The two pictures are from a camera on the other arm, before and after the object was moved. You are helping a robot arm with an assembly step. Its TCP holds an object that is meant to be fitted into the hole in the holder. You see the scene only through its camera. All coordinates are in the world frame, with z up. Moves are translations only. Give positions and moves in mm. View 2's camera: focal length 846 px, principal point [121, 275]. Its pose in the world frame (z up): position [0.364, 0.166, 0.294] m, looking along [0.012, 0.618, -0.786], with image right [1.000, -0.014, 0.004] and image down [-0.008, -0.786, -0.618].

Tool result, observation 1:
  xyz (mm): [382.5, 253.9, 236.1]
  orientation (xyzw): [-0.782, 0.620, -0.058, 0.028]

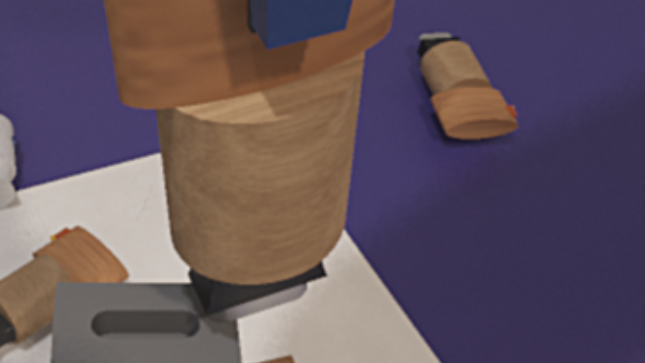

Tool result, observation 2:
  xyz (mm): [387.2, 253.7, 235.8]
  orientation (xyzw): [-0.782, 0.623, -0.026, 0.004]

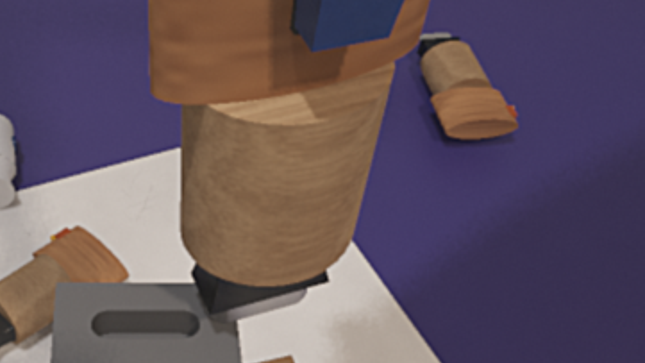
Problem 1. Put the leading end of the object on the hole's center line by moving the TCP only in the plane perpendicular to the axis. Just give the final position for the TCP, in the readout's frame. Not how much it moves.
[368.1, 249.5, 235.9]
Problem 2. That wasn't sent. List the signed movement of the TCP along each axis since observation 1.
[4.7, -0.2, -0.3]
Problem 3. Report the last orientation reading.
[-0.782, 0.623, -0.026, 0.004]
